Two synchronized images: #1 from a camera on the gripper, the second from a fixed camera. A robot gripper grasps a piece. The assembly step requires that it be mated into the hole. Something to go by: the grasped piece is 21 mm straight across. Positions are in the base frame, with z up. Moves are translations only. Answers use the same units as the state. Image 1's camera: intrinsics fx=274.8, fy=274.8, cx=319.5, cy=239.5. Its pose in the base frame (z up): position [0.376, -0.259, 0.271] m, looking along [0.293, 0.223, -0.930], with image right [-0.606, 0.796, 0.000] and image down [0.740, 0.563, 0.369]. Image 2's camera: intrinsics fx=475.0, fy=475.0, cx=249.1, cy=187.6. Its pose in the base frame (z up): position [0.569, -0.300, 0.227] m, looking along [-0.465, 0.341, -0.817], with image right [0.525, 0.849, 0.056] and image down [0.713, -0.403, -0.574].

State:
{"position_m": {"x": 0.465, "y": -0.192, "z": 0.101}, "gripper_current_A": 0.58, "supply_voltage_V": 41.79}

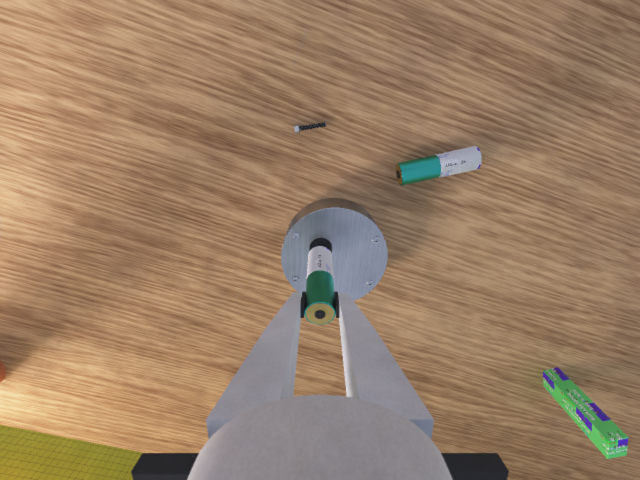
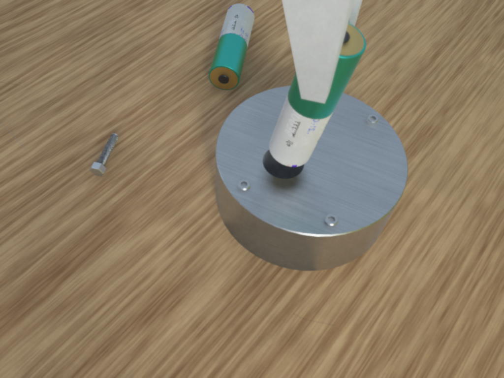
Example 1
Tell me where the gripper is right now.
{"x": 0.465, "y": -0.192, "z": 0.101}
